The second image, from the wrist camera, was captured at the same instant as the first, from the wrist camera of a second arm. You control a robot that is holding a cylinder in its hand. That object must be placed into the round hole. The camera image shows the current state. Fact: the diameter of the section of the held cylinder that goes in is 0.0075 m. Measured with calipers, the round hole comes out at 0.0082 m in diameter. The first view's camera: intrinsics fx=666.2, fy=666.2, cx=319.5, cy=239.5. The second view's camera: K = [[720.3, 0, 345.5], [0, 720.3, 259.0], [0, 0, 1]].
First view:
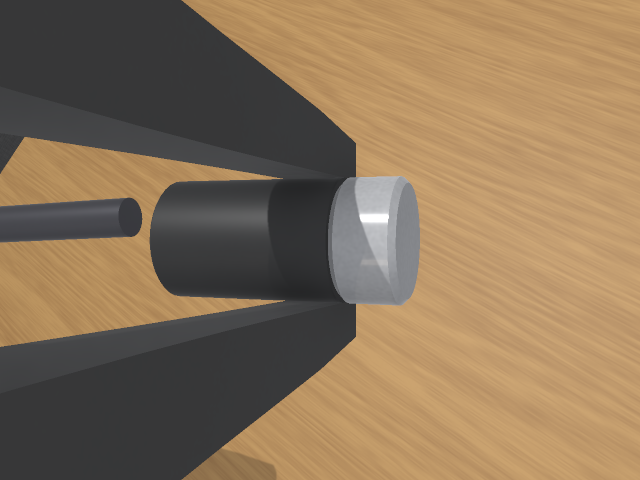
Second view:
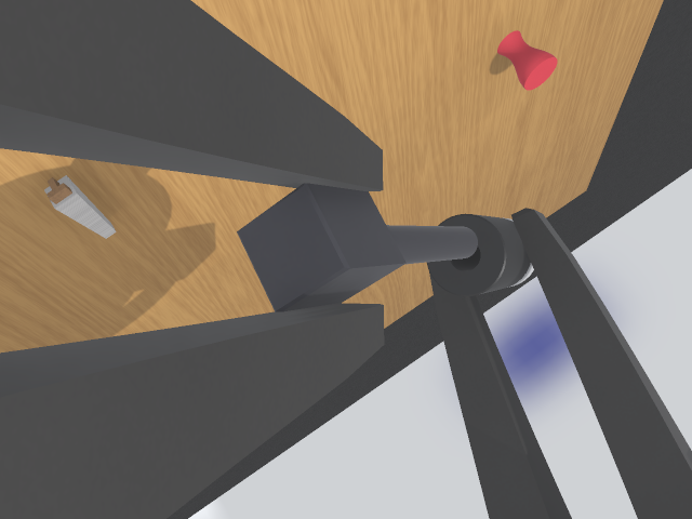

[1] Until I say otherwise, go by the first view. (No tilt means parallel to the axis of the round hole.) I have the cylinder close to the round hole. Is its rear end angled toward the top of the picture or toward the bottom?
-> Bottom

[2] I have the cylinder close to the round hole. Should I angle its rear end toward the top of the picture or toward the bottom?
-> Top

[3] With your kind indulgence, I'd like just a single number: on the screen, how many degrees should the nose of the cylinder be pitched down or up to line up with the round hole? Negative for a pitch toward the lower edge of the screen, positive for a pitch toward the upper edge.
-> -2°

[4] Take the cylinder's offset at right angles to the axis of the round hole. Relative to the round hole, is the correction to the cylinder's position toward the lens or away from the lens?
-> Toward the lens

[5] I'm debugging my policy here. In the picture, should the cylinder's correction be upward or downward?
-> Downward

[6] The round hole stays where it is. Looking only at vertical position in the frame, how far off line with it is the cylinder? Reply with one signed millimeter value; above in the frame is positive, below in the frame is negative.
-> +4.0 mm

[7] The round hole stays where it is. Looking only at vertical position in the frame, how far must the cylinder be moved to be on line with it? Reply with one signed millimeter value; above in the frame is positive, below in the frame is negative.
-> -4.0 mm
